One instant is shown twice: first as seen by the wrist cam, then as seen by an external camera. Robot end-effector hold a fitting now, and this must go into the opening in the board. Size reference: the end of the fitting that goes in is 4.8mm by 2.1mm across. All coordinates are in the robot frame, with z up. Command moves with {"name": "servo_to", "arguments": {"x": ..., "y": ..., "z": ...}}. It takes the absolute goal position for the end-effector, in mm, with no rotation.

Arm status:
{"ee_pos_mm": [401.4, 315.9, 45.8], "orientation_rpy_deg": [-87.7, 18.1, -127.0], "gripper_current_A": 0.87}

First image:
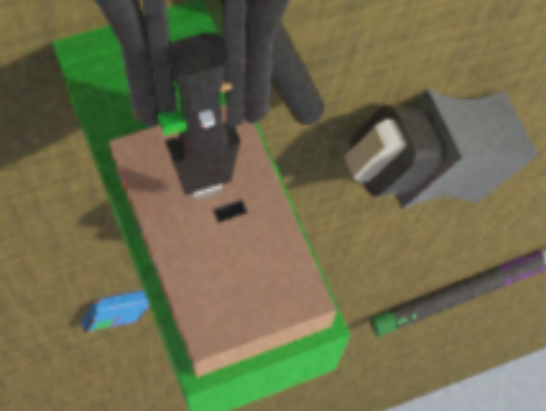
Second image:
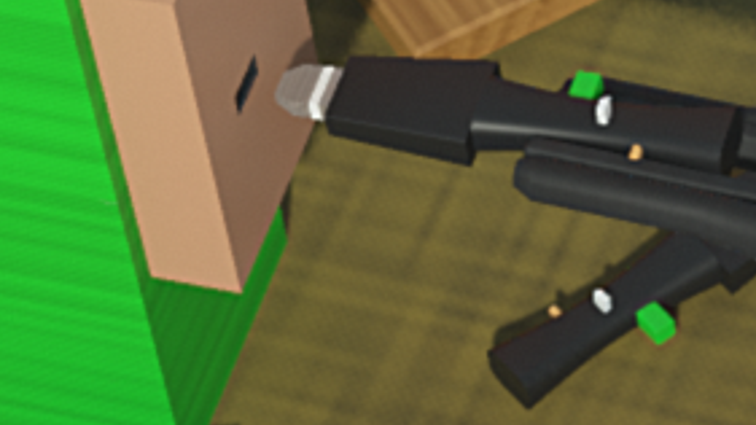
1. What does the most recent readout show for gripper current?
0.87 A

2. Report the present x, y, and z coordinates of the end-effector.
[401.4, 315.9, 45.8]

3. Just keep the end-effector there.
{"name": "servo_to", "arguments": {"x": 401.4, "y": 315.9, "z": 45.8}}
